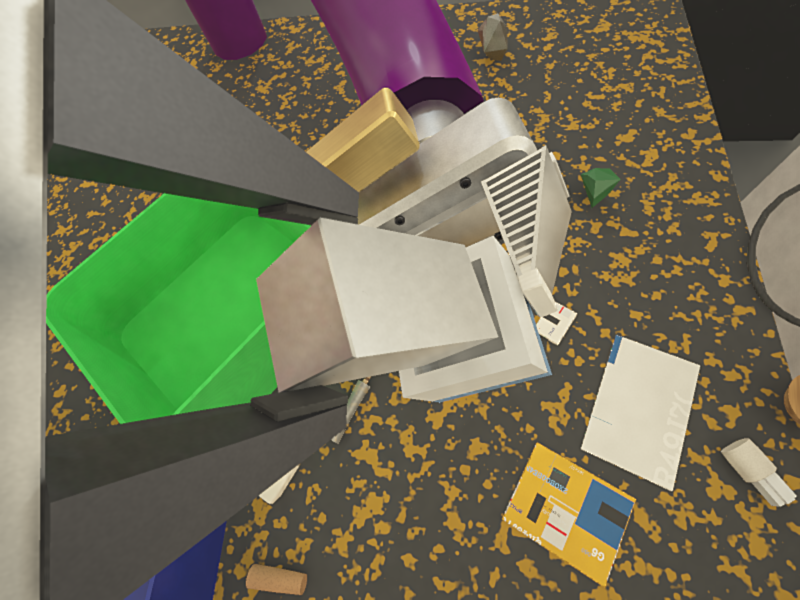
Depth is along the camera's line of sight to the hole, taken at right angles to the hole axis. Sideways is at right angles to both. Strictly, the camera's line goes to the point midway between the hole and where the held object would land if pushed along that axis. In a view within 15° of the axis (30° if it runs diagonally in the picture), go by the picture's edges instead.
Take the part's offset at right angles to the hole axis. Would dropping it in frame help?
Yes
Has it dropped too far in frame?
No
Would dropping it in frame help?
Yes
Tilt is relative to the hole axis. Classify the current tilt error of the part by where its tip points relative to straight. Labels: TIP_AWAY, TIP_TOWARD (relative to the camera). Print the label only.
TIP_TOWARD
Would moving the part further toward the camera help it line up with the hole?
No
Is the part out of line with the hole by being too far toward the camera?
Yes
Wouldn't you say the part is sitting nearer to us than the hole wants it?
Yes
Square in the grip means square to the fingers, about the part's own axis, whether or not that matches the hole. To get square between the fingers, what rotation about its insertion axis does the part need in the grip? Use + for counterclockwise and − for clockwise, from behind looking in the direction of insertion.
-28°
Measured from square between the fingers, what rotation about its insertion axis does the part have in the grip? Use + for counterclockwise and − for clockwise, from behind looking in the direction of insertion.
28°
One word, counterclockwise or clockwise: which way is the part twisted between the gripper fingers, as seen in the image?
counterclockwise
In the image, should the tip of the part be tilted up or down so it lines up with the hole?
down
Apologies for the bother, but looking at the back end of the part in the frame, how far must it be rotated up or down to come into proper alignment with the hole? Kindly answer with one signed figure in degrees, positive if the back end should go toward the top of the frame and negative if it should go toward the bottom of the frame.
+18°
